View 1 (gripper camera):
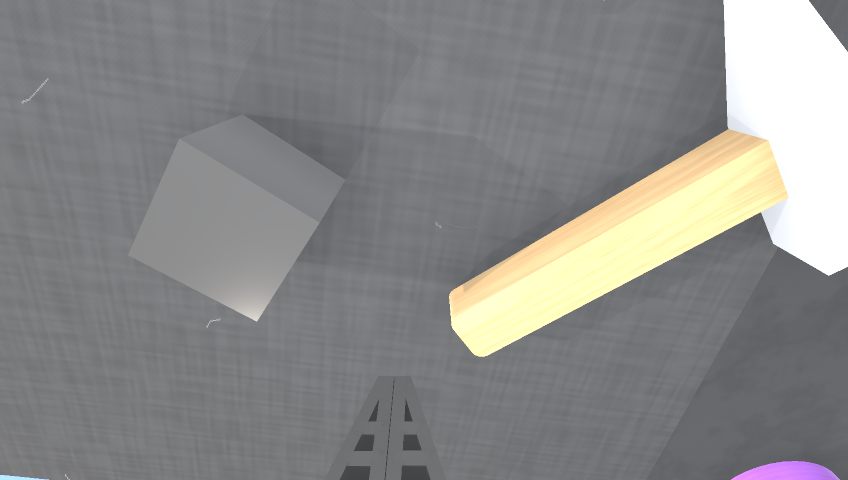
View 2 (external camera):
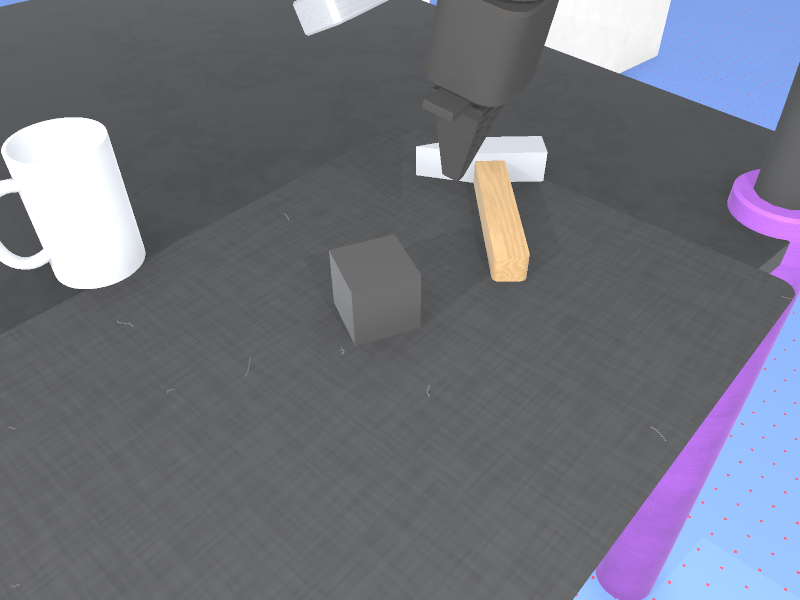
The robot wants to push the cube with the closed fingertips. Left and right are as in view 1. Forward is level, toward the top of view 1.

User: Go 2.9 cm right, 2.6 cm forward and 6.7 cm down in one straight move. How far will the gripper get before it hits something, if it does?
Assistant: All the way
